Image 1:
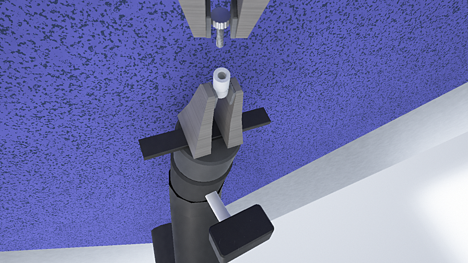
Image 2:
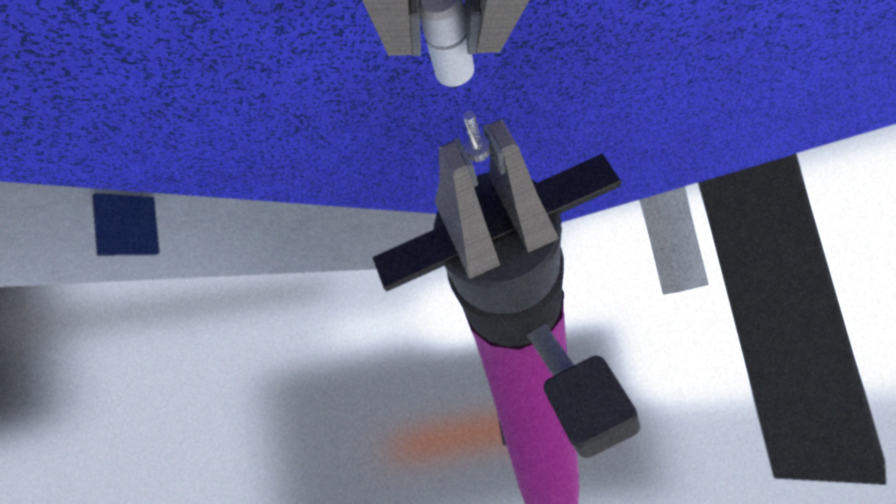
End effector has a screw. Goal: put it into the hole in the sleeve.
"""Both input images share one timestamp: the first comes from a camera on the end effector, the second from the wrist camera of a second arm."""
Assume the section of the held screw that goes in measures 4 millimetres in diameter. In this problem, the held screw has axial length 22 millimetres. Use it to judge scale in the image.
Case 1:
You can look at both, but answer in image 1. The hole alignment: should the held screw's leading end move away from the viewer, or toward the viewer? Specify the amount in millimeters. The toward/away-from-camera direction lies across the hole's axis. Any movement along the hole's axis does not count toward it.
toward, 3.1 mm

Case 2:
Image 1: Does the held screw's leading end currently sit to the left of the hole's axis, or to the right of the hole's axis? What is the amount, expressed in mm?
left, 2.6 mm

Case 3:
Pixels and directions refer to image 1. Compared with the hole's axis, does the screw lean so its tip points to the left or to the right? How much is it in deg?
right, 1.4°

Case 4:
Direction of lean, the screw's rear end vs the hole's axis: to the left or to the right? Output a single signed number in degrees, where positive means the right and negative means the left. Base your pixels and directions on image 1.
-1.4
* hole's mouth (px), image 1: (221, 74)
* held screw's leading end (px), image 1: (219, 44)
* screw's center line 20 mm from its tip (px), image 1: (220, 17)
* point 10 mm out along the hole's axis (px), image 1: (222, 66)
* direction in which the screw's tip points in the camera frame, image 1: [-0.07, 0.31, 0.95]
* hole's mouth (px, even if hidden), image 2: (454, 70)
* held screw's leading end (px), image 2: (469, 115)
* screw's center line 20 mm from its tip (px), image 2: (477, 148)
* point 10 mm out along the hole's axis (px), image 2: (459, 93)
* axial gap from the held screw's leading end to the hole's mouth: 25.9 mm
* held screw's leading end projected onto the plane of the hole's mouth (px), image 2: (457, 58)
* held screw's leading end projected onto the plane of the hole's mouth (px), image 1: (218, 70)

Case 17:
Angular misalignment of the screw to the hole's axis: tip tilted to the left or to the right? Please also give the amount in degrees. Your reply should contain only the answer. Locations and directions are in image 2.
left, 1.4°
